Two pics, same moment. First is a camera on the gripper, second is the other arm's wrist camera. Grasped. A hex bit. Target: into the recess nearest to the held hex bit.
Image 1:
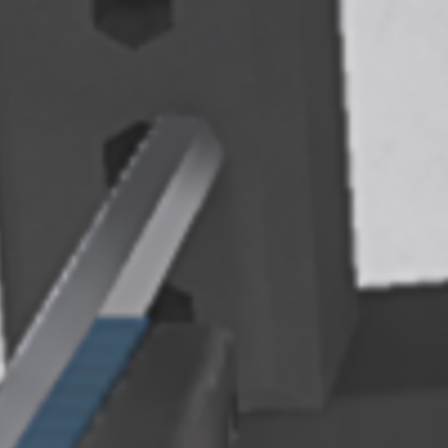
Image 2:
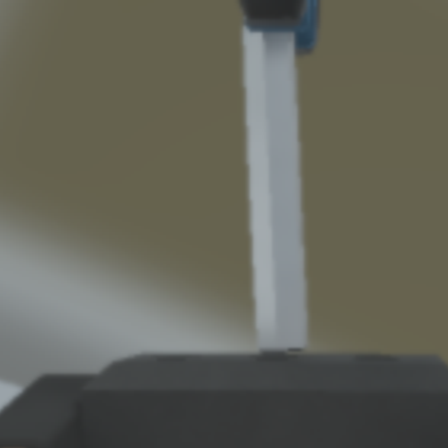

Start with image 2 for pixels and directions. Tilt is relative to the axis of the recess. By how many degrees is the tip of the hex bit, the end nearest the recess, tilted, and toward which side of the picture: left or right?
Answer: 3° to the right
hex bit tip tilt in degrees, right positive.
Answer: 3
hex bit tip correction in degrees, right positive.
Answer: -3
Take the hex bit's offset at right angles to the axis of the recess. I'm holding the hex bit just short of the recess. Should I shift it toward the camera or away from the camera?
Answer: I should shift it away from the camera.
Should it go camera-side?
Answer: No.
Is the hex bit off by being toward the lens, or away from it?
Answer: Toward the lens, 3 mm.
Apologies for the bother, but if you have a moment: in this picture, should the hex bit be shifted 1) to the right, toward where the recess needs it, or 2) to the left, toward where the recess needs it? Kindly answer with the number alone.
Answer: 2
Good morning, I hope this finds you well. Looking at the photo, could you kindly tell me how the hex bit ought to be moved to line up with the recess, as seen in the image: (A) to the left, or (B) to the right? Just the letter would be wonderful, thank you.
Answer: A
